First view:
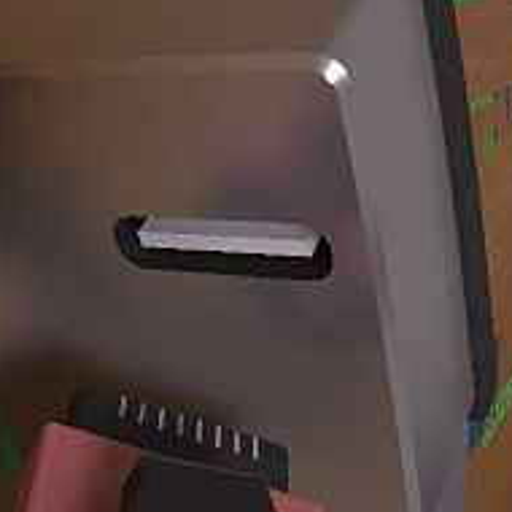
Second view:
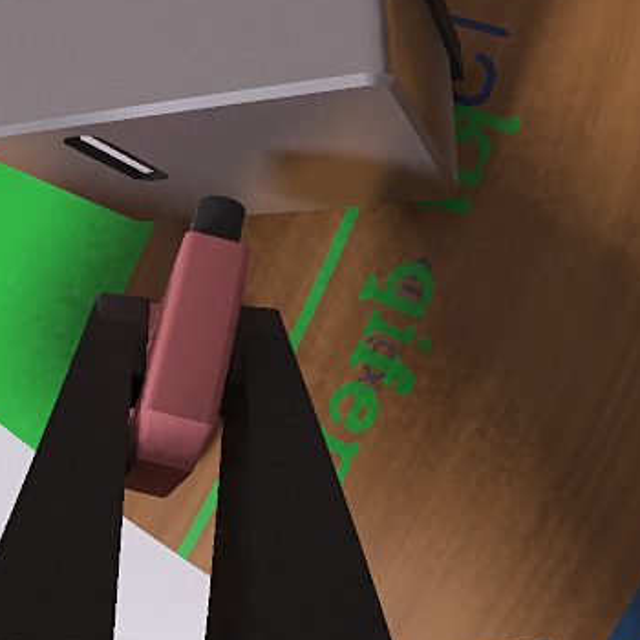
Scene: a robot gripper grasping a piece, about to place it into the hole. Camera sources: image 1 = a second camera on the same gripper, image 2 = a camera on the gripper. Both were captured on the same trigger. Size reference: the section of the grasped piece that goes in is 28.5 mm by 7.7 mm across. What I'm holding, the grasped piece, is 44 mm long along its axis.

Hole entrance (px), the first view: [219, 247]
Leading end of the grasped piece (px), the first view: [179, 434]
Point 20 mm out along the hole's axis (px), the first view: [150, 358]
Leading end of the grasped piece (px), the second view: [210, 237]
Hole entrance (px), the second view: [119, 160]
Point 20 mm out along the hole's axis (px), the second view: [110, 265]
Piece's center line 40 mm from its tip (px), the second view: [158, 457]
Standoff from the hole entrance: 14.9 mm
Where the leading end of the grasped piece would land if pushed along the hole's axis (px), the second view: [213, 156]
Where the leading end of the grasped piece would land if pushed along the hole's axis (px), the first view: [225, 354]
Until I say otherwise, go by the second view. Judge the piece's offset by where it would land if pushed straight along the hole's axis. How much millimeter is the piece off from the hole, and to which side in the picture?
17.3 mm to the right
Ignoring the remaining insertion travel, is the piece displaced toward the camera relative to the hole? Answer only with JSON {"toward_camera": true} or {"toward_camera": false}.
{"toward_camera": true}
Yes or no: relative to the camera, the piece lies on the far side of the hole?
No
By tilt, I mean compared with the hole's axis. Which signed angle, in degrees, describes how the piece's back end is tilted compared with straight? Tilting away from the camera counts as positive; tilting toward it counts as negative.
-18°
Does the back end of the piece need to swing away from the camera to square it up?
Yes
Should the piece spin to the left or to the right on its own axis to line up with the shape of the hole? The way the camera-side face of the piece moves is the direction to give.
Left
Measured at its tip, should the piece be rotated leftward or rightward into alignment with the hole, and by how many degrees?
Leftward, 9°
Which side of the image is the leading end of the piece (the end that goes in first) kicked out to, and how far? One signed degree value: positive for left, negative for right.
-9°
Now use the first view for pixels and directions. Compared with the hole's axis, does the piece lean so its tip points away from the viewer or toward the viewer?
Away
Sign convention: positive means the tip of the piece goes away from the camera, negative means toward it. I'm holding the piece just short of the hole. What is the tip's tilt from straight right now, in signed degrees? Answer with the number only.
12
